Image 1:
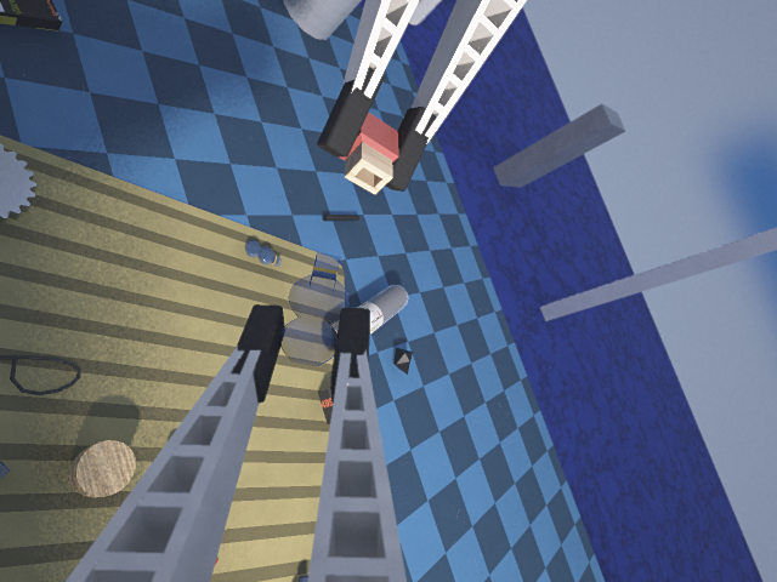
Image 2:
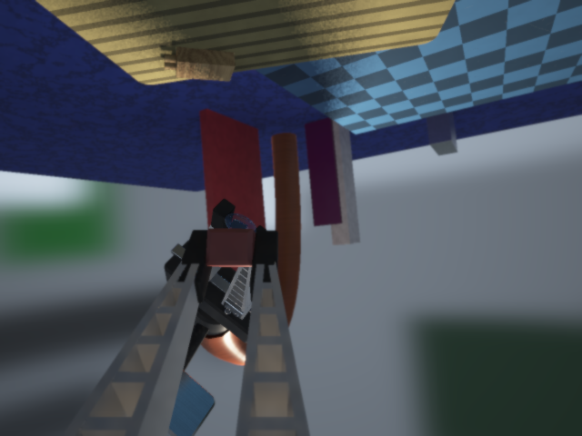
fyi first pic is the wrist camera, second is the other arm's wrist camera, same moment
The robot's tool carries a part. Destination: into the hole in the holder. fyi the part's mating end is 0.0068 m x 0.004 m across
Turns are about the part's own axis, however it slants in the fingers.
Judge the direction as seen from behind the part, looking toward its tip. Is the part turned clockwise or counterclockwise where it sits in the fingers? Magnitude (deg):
Clockwise, 7°

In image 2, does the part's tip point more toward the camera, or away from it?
Toward
